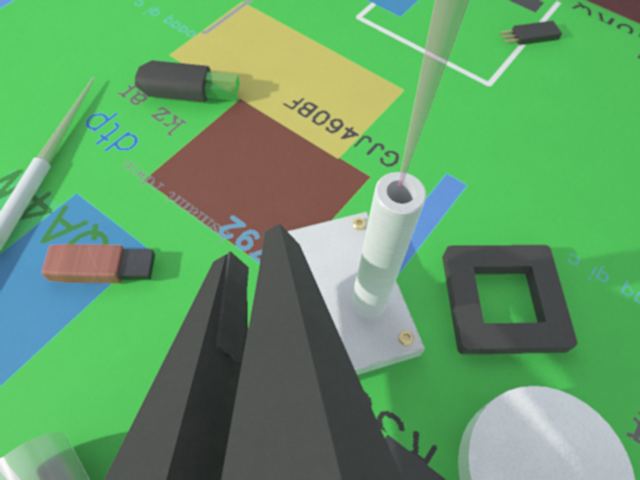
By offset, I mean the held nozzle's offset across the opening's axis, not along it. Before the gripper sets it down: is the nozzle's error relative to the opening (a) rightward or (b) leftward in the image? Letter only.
b
